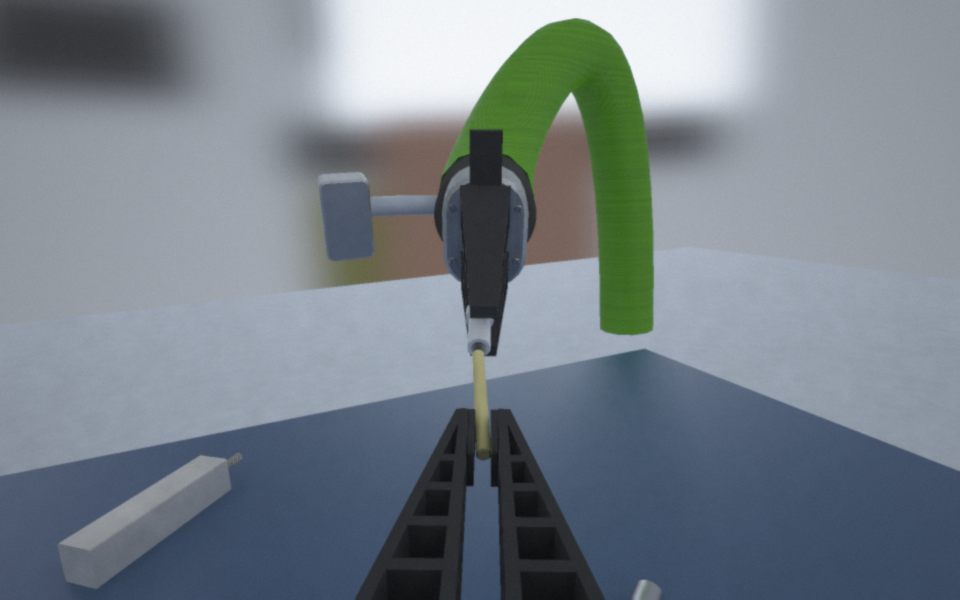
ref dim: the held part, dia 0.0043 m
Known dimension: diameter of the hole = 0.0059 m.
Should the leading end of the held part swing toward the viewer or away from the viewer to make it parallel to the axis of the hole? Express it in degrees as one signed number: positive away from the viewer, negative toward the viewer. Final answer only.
-1
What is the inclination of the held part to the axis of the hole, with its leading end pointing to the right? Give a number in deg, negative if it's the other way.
-2
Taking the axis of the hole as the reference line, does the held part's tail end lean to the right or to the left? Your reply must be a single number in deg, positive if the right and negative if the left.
2
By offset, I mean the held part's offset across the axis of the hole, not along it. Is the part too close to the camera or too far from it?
Too close
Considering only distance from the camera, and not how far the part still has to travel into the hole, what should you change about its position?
Move it farther from the camera
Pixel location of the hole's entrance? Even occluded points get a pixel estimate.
[478, 348]
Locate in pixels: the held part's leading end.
[478, 354]
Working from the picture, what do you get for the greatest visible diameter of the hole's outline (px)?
15 px
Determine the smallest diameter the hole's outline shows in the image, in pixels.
13 px
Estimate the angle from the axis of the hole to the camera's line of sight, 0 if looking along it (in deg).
31°
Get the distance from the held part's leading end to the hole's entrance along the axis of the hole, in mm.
10.4 mm
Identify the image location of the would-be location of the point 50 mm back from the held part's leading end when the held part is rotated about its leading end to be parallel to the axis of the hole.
[475, 445]
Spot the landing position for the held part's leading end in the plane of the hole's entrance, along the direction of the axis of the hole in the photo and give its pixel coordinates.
[478, 340]
